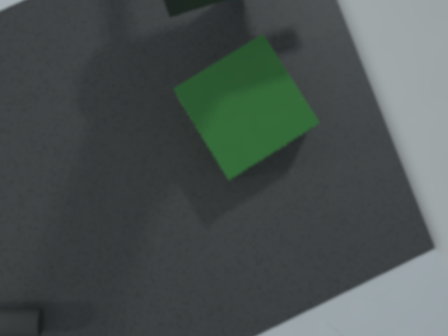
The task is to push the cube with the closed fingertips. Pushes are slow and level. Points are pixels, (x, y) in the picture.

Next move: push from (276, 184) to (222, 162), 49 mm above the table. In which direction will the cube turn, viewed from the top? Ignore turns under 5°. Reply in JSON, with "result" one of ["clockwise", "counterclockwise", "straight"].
{"result": "clockwise"}

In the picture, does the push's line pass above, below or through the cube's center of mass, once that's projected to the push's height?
Below it

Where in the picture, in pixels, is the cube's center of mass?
(245, 111)

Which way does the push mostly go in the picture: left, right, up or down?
left
